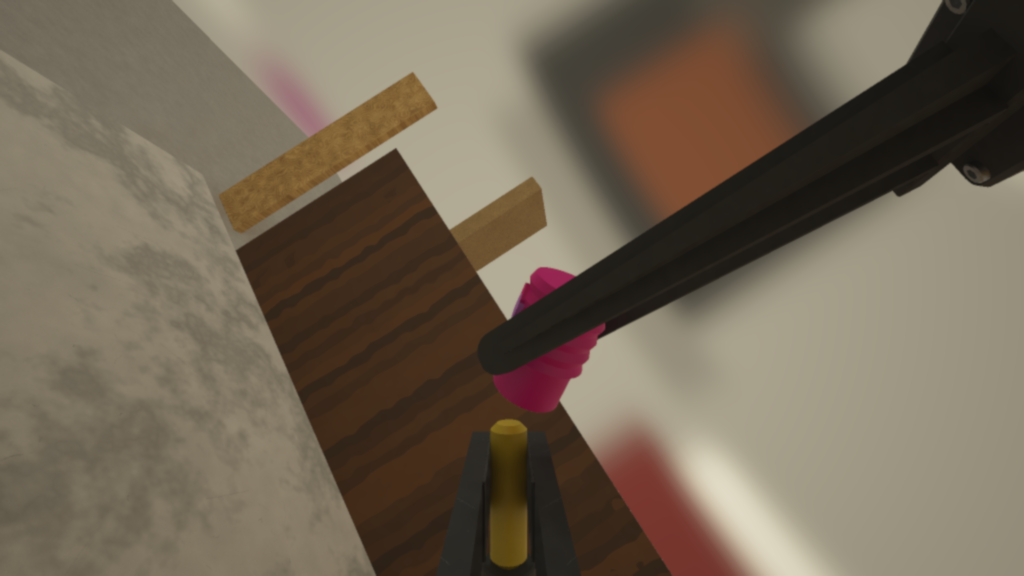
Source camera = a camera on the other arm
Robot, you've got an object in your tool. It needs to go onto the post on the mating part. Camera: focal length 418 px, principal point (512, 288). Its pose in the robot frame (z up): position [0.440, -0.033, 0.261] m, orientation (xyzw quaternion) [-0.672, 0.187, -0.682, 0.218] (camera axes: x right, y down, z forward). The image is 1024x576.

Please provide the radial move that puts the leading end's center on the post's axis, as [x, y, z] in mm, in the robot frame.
[9.4, 2.8, -4.3]
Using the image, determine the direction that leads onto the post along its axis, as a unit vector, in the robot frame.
[0.00, -0.84, -0.55]
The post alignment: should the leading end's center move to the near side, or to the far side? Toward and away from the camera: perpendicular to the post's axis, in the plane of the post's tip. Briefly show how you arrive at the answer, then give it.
Leading end at (525, 389), post at (508, 422)
Gap along the axis ≈ 12.6 mm
Pushed straight on, it lands at (525, 431)
Its miss has a component of 8.4 px to the near side
Scale that way ≈ 0.9 px/mm
Offset = 8.4 / 0.9 = 9.3 mm
Answer: Far side
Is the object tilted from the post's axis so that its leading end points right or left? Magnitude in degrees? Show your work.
Leading end at (525, 389)
10 mm back along its center line: (538, 362)
If it were straight, that would be at (525, 356)
The difference has a component of 12.5 px right
At about 3.31 px/mm, that's 12.5 / 3.31 = 3.8 mm
Its rear end leans asin(3.8 / 10) = 22° that way, so its leading end points left
Answer: 22° left
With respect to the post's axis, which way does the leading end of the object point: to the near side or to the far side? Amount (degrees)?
22° to the far side
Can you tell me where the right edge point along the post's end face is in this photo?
(520, 422)
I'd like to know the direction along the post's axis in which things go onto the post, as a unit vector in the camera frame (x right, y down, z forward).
[0.00, 1.00, -0.05]
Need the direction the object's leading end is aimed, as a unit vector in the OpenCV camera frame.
[-0.37, 0.87, 0.31]
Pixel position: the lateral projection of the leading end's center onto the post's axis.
(508, 383)
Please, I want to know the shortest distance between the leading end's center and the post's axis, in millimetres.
10.7
